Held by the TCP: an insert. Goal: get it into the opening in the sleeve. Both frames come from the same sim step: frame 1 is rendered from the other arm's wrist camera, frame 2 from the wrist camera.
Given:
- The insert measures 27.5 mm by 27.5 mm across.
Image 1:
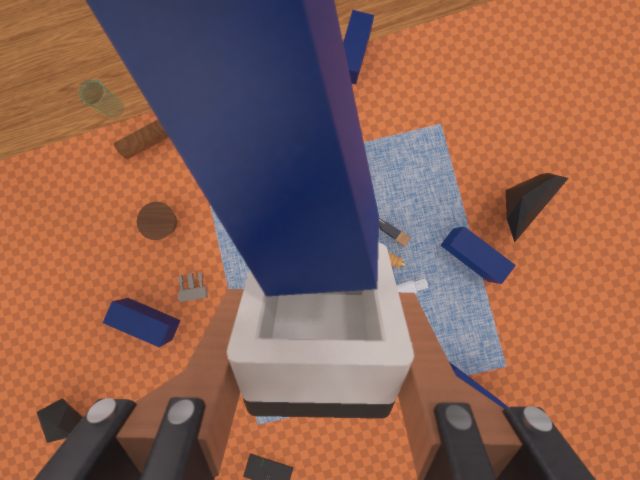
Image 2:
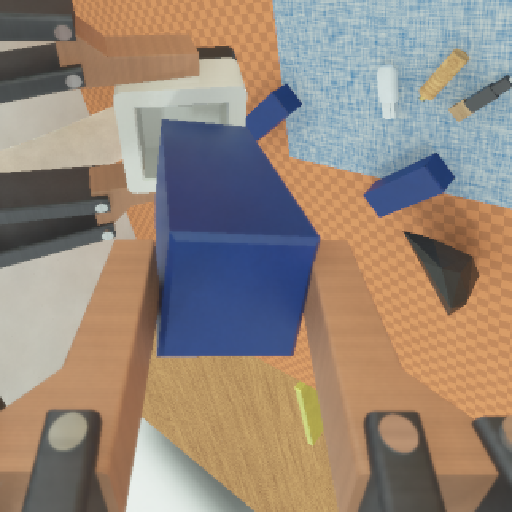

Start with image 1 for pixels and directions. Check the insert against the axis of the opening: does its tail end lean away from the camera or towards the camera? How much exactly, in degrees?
1° away
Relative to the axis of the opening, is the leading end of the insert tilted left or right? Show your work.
Leading end at [328, 256]
50 mm back along its center line: [249, 43]
If it were straight, that would be at [338, 28]
The difference has a component of 90.9 px left
At about 6.0 px/mm, that's 90.9 / 6.0 = 15.2 mm
Its tail end leans asin(15.2 / 50) = 18° that way, so its leading end points right
Answer: Right
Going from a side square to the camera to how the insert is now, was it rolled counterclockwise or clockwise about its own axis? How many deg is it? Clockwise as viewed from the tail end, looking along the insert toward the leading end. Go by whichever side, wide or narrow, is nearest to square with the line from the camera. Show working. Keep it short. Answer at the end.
Across its leading end, its midline runs from [286, 261] to [374, 251]
Square to the camera, that would run from [284, 272] to [371, 240]
So it's rolled about 22° clockwise
Answer: 22° clockwise
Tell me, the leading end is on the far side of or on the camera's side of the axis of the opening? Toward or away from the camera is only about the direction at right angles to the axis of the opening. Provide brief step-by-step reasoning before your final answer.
Image 1: leading end at [328, 256], opening at [321, 290]
Image 2: leading end at [199, 161], opening at [183, 144]
Let g be the gap along the axis, d the offset away from image 1's camera, and s the offset to the right in image 1
s ≈ 1.6 mm
In image 1 it looks 8.9 mm out along the axis: 0.66 g + 0.75 d - 0.01 s = 8.9
In image 2 it looks 4.7 mm across the axis (right is positive): 1.0 d - 0.06 s = 4.7
Solving: g = 8.1 mm, d = 4.8 mm
Answer: Far side
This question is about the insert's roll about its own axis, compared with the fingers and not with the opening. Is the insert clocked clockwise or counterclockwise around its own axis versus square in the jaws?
Clockwise
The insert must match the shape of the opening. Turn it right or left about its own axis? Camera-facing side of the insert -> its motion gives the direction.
Right
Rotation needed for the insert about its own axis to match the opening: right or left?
Right
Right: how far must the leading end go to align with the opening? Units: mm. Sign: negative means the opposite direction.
-1.6
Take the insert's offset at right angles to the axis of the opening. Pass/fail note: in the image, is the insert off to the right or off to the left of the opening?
Off to the right
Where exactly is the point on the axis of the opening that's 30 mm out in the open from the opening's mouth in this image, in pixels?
[323, 194]
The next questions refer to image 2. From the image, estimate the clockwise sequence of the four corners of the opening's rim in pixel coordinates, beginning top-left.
[135, 109], [227, 104], [225, 174], [144, 179]
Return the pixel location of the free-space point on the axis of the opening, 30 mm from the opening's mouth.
[189, 204]
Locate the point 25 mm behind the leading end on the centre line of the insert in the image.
[208, 192]
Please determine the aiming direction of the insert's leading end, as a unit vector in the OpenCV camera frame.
[-0.14, -0.37, 0.92]
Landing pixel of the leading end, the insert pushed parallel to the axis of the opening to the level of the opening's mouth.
[197, 147]
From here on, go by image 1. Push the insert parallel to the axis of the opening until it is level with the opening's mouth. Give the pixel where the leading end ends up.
[327, 277]
